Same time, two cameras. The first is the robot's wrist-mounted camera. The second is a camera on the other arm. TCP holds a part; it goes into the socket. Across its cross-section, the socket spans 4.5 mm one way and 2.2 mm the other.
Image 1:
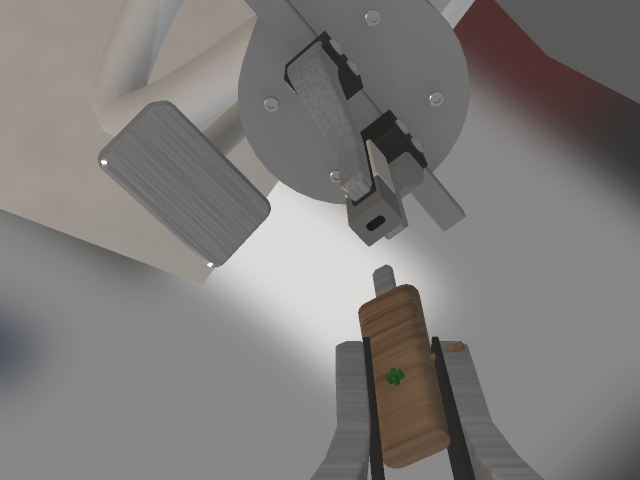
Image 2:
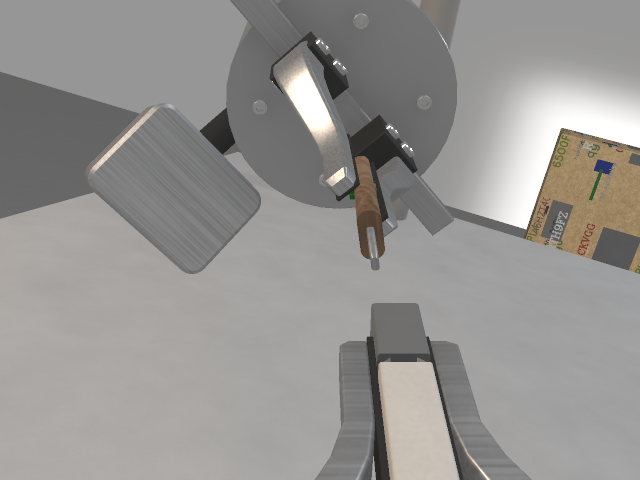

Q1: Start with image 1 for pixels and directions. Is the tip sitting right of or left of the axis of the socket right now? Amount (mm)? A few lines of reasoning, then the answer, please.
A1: Tip at [382, 269], socket at [375, 223]
Gap along the axis ≈ 21.1 mm
Pushed straight in, it lands at [372, 218]
Its miss has a component of 2.3 px left
Scale that way ≈ 4.6 px/mm
Offset = 2.3 / 4.6 = 0.5 mm
So: Left, 0.5 mm
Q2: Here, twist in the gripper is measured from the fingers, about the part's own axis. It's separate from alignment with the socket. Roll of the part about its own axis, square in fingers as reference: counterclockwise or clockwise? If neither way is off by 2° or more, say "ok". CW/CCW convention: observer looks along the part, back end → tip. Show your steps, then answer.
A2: Across its tip, its midline runs from [375, 272] to [388, 265]
Square in the fingers, that would run from [374, 269] to [389, 269]
So it's rolled about 32° counterclockwise
So: Counterclockwise
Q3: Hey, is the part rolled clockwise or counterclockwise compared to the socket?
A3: Clockwise
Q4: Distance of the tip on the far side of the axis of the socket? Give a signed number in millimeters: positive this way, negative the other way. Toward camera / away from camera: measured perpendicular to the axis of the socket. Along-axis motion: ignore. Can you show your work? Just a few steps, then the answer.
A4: Image 1: tip at [382, 269], socket at [375, 223]
Image 2: tip at [375, 264], socket at [393, 328]
Let g be the gap along the axis, d the offset away from image 1's camera, and s the offset to the right in image 1
s ≈ -0.5 mm
In image 1 it looks 8.8 mm out along the axis: 0.47 g + 0.88 d = 8.8
In image 2 it looks -1.4 mm across the axis (right is positive): 0.95 d + 0.31 s = -1.4
Solving: g = 21.2 mm, d = -1.3 mm
So: -1.3
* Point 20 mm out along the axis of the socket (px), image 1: [385, 271]
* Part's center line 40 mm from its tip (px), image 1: [410, 422]
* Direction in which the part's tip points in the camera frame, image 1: [-0.02, -0.49, 0.87]
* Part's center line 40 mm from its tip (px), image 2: [363, 181]
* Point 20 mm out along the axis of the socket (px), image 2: [383, 266]
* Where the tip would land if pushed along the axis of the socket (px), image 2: [384, 329]
